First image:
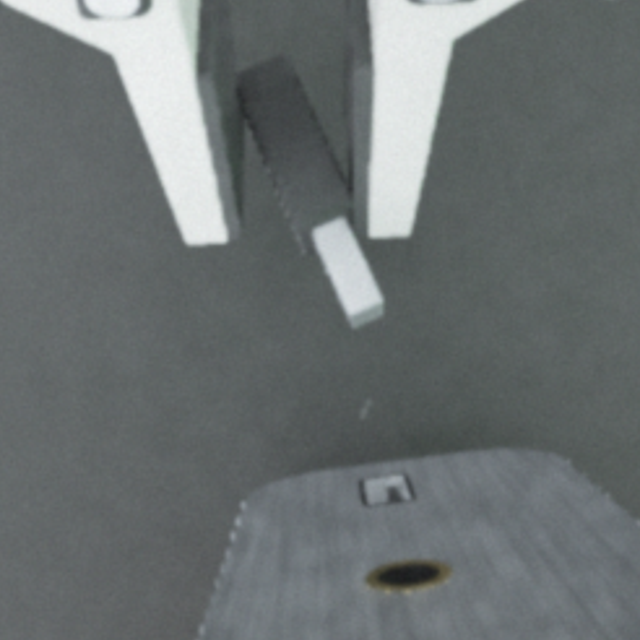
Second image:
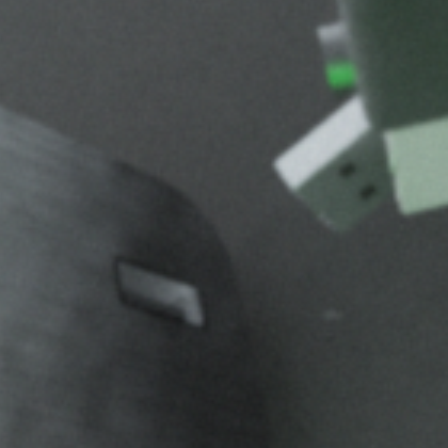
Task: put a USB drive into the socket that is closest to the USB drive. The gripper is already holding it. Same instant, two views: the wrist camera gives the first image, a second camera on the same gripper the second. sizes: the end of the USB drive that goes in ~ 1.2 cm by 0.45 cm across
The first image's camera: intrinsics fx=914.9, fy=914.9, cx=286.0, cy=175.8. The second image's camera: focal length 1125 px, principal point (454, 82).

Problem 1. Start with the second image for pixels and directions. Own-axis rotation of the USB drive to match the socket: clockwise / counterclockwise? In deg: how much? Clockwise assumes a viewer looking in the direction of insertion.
0 degrees
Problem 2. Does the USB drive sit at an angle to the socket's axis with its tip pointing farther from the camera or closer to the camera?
Closer
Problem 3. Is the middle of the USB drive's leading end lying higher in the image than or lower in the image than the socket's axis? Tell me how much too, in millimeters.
0.6 mm lower
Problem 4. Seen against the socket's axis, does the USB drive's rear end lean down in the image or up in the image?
Up
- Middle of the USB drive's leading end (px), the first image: (366, 315)
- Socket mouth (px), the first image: (385, 489)
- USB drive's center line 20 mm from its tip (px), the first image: (306, 180)
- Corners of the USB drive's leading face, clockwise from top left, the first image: (349, 315), (382, 301), (382, 315), (352, 328)
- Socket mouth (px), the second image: (161, 294)
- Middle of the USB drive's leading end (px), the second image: (307, 201)
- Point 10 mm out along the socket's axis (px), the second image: (225, 250)
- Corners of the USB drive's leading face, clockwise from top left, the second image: (273, 163), (322, 211), (340, 237), (291, 190)
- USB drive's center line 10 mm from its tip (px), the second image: (378, 143)
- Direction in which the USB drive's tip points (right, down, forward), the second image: [-0.77, 0.63, -0.07]
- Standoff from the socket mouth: 22.0 mm
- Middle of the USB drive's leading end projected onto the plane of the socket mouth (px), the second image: (162, 300)
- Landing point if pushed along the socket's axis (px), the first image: (391, 488)
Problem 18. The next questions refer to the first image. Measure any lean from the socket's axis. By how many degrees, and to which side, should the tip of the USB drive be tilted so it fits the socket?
16° to the left
